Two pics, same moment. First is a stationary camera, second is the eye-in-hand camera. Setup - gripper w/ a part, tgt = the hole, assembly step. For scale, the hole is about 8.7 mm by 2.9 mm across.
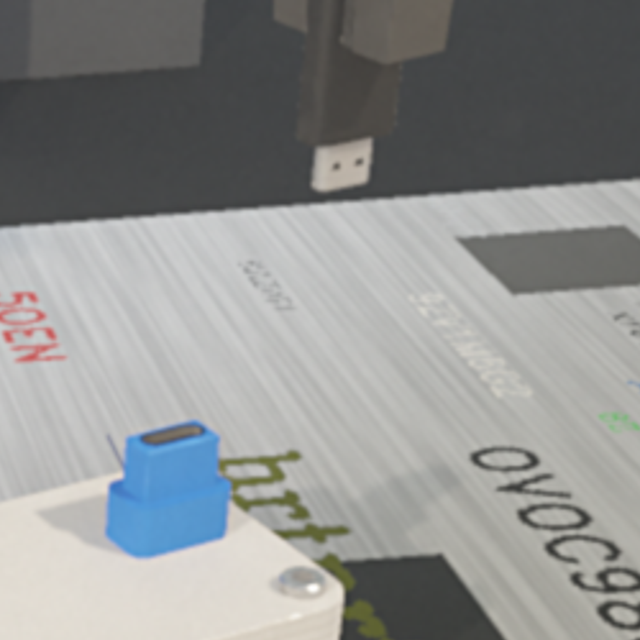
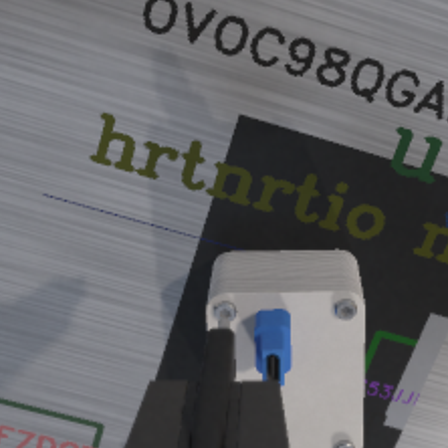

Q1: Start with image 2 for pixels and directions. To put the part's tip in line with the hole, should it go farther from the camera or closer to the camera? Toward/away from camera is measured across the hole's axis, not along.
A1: farther
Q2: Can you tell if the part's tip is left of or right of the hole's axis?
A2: left
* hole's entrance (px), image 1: [172, 434]
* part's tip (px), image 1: [339, 184]
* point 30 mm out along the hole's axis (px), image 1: [187, 230]
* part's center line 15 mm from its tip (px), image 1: [350, 78]
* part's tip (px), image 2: [224, 333]
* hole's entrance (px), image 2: [272, 369]
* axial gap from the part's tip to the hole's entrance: 27.3 mm
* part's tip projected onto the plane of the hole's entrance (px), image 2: [232, 266]
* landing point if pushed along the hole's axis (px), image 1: [320, 363]
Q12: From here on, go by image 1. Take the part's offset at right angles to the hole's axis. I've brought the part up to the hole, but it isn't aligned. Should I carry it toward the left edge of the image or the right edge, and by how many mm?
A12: The left edge, 19.0 mm
